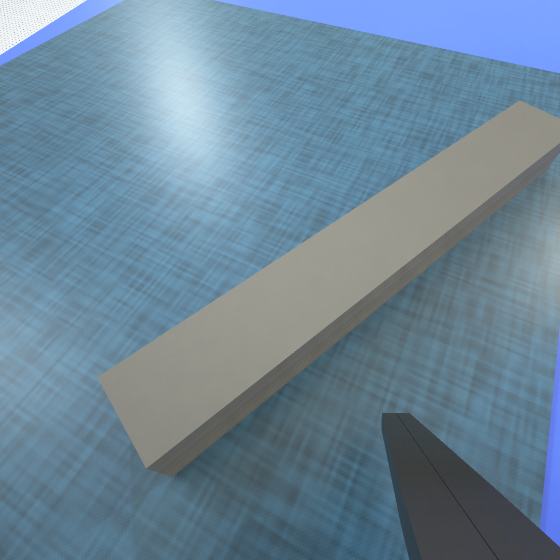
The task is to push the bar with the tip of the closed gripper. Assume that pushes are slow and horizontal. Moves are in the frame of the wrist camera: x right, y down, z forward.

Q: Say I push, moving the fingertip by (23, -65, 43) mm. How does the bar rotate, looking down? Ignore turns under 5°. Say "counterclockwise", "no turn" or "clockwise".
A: no turn

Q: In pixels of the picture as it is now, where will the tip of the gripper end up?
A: (415, 226)

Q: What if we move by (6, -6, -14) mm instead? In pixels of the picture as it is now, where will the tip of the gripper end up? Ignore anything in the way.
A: (435, 417)

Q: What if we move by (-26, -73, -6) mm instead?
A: (311, 171)

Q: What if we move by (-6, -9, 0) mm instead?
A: (375, 388)
